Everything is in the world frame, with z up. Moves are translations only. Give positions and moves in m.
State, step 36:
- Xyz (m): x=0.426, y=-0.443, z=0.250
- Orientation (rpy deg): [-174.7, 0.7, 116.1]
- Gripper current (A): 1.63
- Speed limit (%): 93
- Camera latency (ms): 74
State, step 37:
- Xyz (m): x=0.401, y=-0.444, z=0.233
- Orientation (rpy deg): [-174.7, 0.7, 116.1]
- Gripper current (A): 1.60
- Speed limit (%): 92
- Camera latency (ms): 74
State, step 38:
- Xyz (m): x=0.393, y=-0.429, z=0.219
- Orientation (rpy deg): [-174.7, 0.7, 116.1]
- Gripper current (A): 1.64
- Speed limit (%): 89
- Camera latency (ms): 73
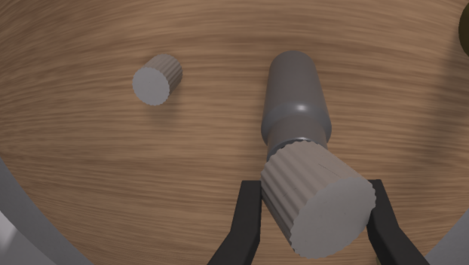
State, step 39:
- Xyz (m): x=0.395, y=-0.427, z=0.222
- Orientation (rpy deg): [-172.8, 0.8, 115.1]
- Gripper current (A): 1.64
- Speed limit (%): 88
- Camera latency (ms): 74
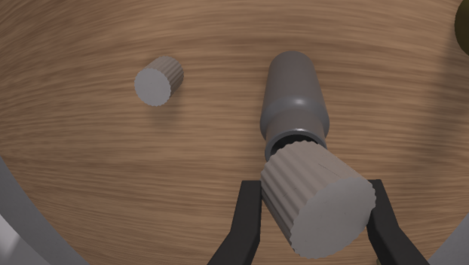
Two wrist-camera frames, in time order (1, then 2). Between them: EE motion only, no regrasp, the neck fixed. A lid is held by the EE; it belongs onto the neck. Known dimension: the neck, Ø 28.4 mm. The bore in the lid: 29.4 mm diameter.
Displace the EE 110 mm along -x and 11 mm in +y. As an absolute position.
x=0.285, y=-0.416, z=0.222
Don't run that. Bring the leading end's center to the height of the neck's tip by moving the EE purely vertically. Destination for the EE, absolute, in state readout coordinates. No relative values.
x=0.395, y=-0.427, z=0.208
